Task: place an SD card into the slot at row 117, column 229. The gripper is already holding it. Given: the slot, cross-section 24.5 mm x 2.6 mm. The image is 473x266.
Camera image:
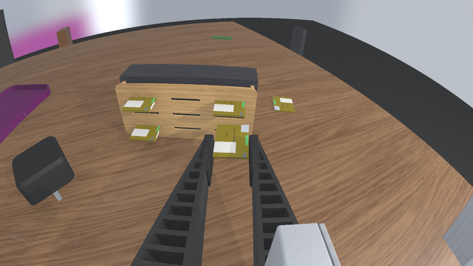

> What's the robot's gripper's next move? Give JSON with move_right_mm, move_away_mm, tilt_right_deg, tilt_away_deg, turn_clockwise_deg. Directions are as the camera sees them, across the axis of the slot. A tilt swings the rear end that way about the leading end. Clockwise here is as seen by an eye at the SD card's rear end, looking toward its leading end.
{"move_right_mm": -3.6, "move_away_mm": 5.6, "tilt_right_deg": 1, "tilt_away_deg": -6, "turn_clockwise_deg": 4}

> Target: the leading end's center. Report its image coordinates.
(233, 125)

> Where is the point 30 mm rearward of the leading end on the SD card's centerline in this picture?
(230, 155)

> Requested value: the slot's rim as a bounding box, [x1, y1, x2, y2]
[214, 115, 243, 119]

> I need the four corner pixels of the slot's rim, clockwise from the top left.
(214, 115), (243, 117), (243, 119), (214, 117)

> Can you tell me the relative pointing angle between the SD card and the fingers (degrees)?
6°

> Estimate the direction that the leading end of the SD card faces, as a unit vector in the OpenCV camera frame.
[0.04, -0.70, 0.71]

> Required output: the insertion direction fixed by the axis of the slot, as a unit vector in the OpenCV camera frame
[0.02, -0.62, 0.78]

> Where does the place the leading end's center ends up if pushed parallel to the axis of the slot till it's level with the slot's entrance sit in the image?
(233, 112)

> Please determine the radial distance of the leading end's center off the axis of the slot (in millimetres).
6.7 mm
